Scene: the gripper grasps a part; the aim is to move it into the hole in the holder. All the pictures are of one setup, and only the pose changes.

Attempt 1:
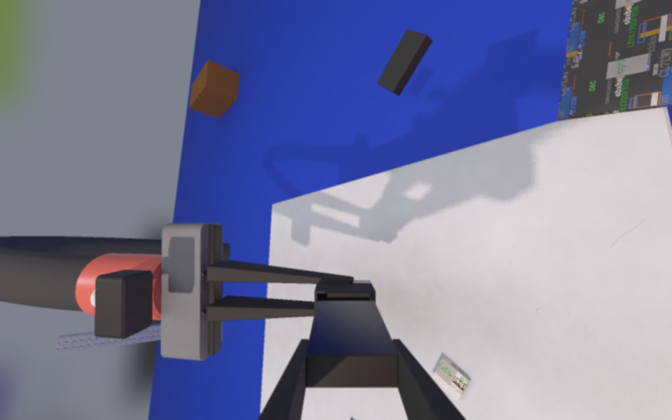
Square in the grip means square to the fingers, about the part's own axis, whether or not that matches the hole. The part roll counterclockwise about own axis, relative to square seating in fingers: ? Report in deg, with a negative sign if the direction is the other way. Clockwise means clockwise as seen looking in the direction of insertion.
0
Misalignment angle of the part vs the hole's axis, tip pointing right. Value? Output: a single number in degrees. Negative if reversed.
0
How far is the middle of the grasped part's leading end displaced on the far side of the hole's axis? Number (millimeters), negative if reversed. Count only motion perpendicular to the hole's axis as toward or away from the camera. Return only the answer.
0
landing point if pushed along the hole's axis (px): [345, 304]

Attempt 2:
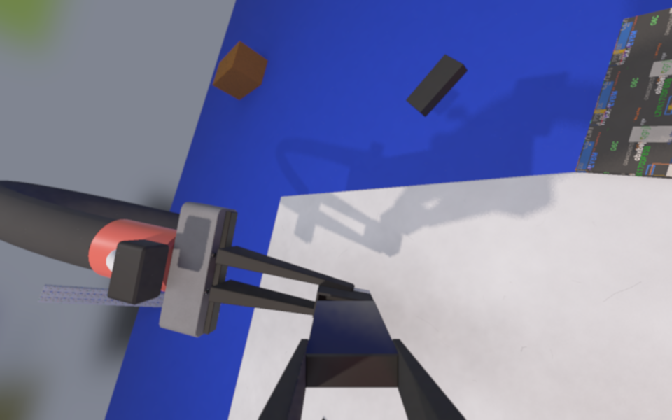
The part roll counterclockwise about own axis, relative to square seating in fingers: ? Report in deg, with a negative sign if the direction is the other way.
0
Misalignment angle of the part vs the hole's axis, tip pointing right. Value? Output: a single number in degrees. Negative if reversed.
0
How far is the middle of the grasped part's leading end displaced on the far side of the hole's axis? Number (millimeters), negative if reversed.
-7
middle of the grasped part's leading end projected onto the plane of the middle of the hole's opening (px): [344, 300]

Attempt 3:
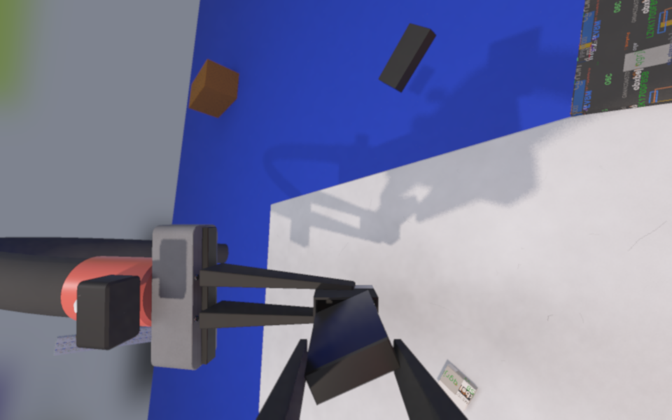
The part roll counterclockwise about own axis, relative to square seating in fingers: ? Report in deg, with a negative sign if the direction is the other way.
+24
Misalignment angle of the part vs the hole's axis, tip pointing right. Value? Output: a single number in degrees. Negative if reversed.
0
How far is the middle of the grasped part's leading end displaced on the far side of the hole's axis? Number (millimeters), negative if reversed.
-1
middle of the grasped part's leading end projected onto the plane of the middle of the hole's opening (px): [345, 310]

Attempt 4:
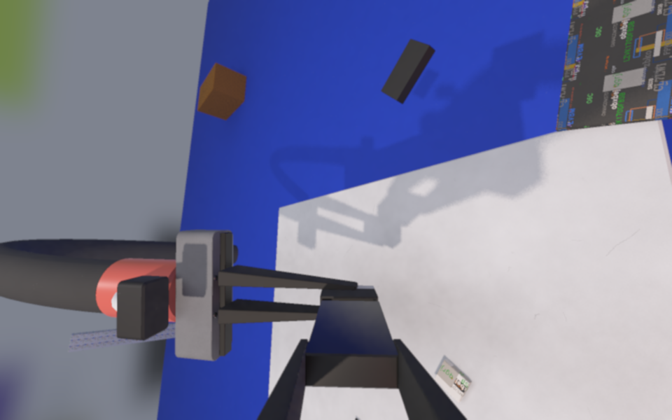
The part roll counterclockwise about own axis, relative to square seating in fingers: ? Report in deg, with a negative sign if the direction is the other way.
0
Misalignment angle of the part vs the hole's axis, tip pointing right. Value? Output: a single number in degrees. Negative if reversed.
+1
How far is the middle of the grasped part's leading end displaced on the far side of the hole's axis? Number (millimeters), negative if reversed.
-7
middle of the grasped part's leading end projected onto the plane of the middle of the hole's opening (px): [349, 300]

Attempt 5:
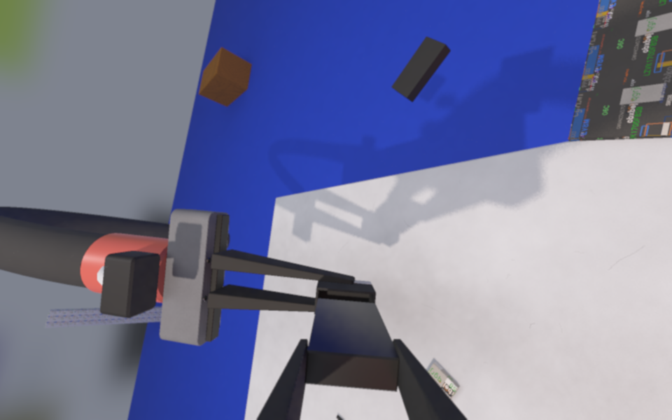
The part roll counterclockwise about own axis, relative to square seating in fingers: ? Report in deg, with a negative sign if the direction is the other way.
-5
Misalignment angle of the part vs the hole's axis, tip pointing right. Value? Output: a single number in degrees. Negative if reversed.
0
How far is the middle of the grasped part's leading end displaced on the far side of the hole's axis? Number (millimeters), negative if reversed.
-1
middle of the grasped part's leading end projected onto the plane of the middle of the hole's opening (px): [344, 302]

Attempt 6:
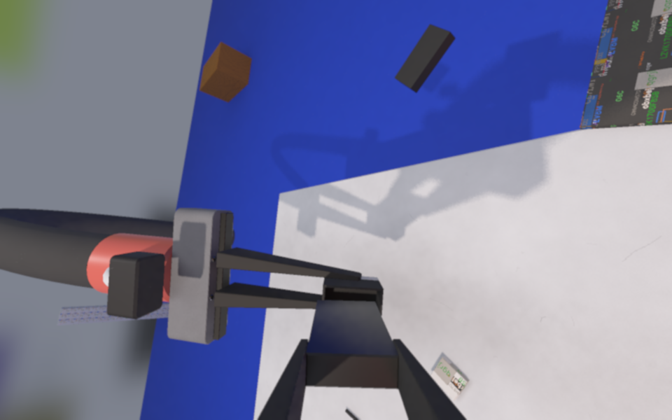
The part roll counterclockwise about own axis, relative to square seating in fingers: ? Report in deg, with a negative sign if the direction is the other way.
-2
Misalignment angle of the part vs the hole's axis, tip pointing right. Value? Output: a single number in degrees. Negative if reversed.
-1
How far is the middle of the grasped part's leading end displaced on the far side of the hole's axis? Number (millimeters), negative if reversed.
+2
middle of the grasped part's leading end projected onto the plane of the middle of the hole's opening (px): [345, 303]

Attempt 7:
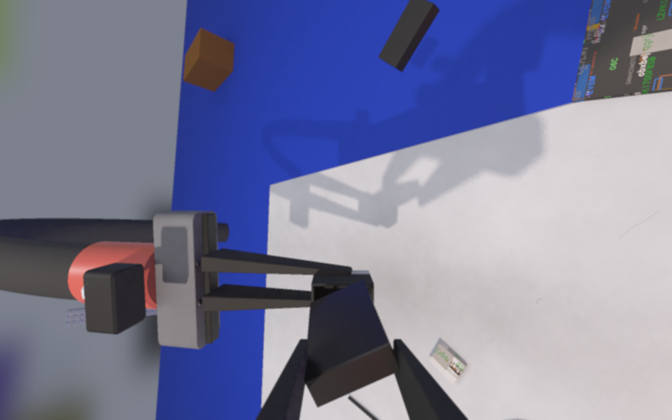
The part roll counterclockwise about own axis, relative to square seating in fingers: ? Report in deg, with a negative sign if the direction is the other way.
+24
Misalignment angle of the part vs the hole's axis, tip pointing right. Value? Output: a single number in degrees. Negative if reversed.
-3
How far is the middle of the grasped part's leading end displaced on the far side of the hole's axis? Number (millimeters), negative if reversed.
-2
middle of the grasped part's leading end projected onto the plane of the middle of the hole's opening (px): [340, 294]

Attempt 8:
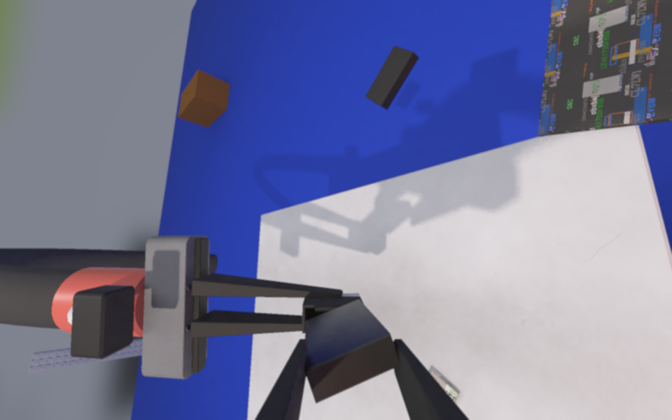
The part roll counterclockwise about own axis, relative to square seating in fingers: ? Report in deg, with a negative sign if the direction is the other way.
+20
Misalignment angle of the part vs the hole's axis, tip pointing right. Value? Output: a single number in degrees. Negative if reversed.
-4
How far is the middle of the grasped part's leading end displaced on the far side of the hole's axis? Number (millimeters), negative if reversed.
-3
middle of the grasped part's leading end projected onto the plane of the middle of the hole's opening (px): [335, 314]
